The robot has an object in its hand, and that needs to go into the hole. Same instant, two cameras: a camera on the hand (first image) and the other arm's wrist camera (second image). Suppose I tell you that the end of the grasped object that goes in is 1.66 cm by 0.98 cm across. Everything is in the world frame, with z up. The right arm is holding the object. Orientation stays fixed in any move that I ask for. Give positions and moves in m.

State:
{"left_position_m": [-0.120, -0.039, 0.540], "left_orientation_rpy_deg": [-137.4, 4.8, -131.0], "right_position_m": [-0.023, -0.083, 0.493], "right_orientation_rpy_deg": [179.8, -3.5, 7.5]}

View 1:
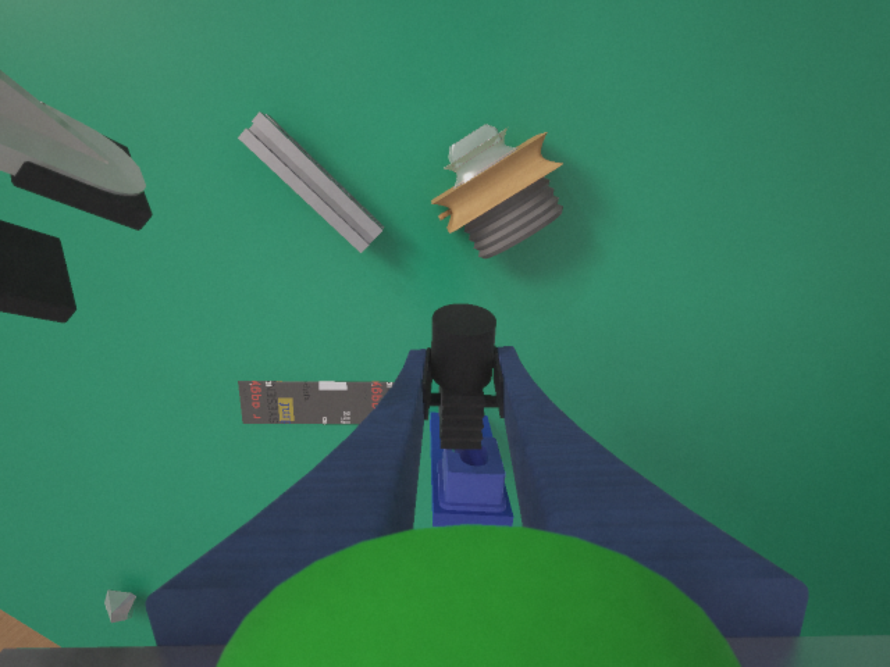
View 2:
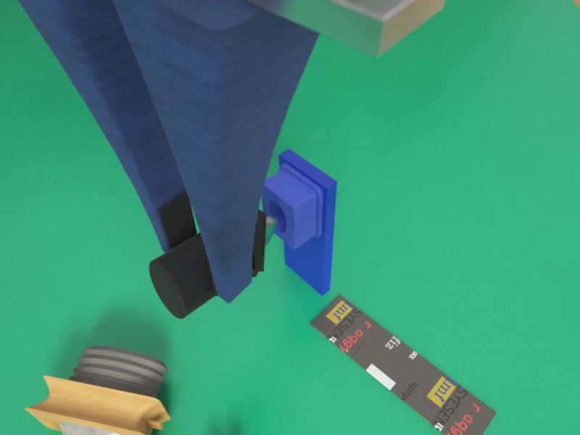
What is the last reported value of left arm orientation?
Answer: [-137.4, 4.8, -131.0]
